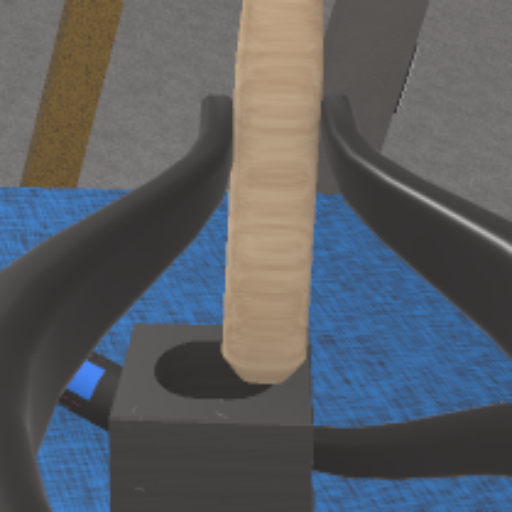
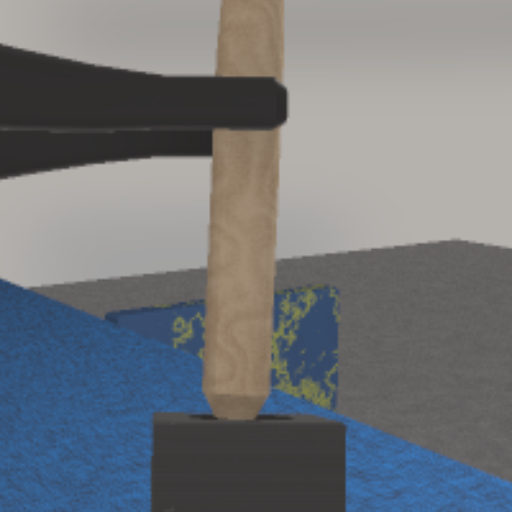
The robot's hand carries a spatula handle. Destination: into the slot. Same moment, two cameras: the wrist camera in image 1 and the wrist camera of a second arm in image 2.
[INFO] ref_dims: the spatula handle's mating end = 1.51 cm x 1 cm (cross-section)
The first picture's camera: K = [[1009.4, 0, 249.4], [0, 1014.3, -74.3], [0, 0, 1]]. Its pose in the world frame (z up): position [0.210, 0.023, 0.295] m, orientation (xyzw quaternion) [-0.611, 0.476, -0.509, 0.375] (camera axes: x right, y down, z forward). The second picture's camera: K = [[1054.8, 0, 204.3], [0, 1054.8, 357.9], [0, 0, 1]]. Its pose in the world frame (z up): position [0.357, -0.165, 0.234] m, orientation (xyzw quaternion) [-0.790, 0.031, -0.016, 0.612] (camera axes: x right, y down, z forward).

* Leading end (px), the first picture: (263,373)
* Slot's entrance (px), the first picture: (216,368)
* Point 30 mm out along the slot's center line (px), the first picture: (217,212)
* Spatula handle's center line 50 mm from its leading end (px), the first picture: (277,103)
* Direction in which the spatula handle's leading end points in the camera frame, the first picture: [-0.05, 0.99, 0.13]
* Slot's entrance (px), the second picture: (240,417)
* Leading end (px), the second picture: (234,417)
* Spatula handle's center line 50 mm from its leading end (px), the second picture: (247,102)
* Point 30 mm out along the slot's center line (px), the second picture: (241,238)
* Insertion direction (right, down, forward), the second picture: [-0.01, 1.00, -0.01]
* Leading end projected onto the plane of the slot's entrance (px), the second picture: (234,419)
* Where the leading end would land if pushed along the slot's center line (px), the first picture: (263,375)

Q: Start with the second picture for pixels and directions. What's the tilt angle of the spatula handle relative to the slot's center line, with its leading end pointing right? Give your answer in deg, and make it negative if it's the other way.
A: -2

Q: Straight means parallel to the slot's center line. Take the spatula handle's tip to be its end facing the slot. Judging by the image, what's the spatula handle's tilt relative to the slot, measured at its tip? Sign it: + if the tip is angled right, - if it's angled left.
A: -2°

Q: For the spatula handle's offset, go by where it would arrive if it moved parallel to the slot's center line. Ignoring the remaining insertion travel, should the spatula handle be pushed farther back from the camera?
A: Yes.

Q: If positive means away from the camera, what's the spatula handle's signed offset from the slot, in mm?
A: -9 mm

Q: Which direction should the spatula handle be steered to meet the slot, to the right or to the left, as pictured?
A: It should be steered to the right.

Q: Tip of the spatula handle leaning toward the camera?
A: No

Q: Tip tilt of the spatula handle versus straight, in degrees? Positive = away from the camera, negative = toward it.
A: +2°

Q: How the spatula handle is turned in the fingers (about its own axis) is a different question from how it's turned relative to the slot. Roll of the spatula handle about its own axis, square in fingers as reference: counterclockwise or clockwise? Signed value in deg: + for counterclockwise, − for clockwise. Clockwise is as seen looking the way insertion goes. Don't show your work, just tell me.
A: 0
